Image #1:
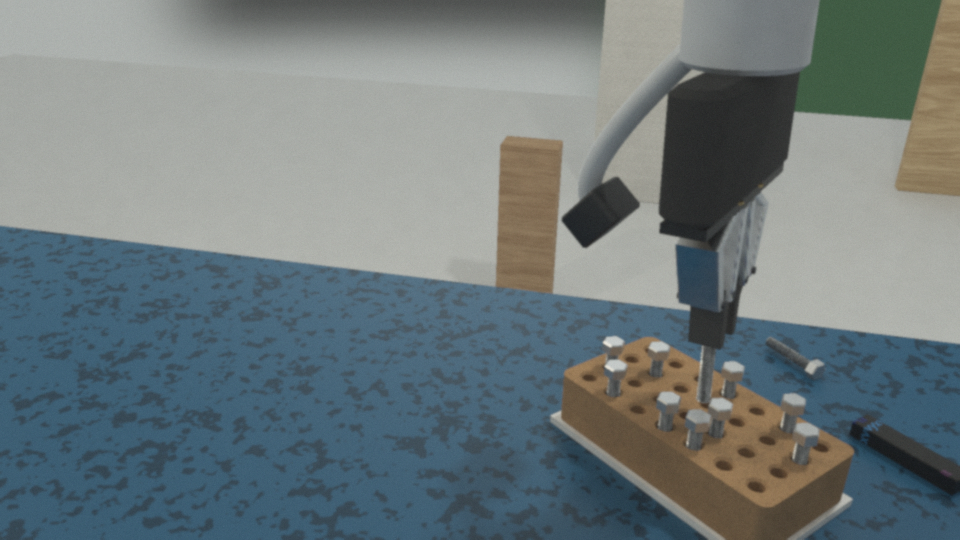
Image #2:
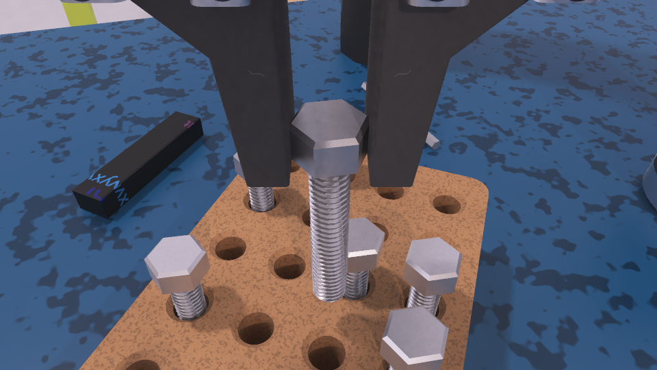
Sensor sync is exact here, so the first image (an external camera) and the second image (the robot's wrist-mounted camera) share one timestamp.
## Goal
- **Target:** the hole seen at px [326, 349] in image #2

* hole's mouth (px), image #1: (687, 414)
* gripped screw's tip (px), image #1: (703, 400)
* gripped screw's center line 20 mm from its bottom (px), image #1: (706, 370)
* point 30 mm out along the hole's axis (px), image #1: (694, 371)
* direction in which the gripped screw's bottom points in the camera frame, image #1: [0.01, 0.92, 0.40]
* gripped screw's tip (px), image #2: (329, 288)
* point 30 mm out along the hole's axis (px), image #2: (328, 272)
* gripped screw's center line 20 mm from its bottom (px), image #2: (329, 234)
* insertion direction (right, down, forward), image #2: [-0.02, 0.76, 0.65]
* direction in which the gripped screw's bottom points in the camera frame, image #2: [0.00, 0.72, 0.69]
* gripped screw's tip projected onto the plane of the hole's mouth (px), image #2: (328, 320)
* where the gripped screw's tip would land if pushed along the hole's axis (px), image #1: (700, 419)
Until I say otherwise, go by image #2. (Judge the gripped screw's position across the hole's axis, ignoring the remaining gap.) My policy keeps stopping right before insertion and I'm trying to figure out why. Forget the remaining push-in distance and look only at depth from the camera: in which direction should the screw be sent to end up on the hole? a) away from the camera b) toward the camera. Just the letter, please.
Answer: b
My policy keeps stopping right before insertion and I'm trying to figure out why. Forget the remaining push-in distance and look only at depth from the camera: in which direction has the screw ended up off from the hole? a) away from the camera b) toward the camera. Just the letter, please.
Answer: a
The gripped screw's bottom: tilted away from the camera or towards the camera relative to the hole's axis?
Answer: away
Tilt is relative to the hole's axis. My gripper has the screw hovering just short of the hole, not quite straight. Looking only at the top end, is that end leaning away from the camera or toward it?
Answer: Toward the camera.
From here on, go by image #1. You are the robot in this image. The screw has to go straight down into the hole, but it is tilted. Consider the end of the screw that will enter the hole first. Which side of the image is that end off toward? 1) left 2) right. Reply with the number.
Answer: 2
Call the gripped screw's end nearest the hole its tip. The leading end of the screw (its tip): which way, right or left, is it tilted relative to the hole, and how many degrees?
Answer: Right, 3°
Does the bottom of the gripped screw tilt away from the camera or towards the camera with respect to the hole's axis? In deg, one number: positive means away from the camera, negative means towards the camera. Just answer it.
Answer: -2
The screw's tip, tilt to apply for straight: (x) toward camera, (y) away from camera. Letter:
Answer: y
